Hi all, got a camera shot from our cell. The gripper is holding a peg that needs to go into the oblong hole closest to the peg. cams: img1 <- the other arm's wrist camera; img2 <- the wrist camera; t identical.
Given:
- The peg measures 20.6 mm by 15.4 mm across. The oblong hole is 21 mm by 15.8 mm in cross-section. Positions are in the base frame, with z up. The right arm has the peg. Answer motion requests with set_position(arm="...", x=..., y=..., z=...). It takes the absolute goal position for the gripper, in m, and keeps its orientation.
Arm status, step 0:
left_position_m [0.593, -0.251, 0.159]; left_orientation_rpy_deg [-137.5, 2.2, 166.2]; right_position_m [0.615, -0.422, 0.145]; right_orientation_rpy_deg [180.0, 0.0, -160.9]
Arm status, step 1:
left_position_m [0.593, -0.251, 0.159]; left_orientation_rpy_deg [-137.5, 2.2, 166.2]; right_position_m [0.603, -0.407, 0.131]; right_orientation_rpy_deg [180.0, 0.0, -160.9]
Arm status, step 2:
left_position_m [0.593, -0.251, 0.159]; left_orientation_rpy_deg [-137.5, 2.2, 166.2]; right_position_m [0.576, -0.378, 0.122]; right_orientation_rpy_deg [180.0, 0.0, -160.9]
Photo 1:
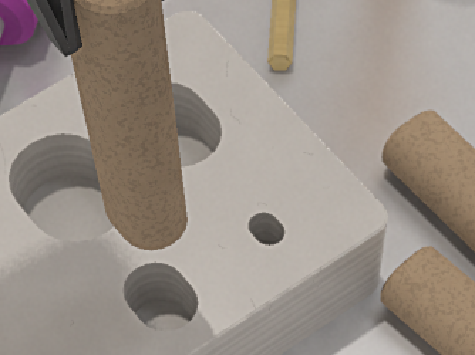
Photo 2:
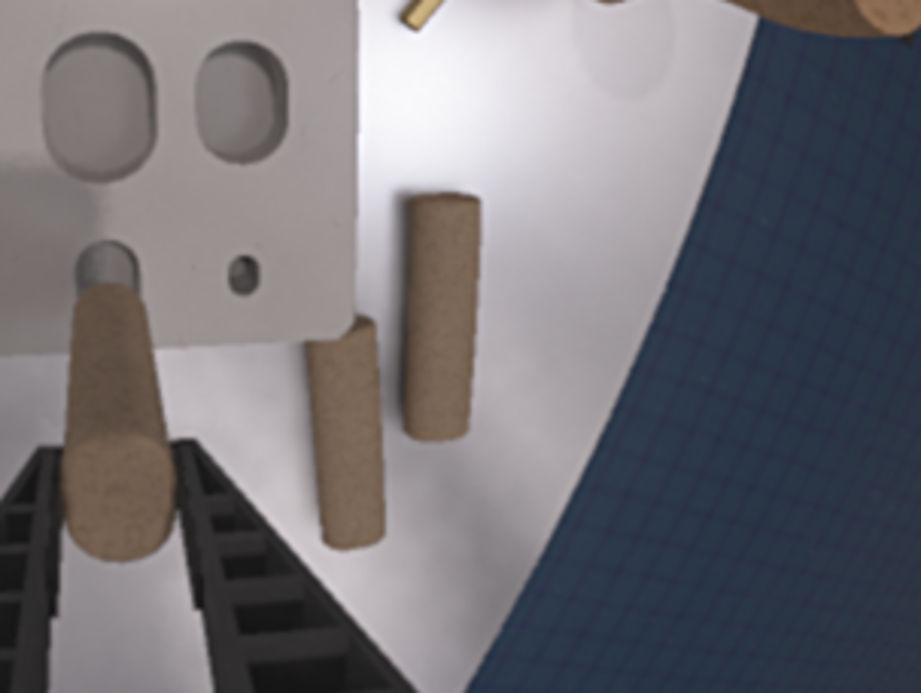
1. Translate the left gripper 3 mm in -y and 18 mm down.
set_position(arm="left", x=0.593, y=-0.254, z=0.141)
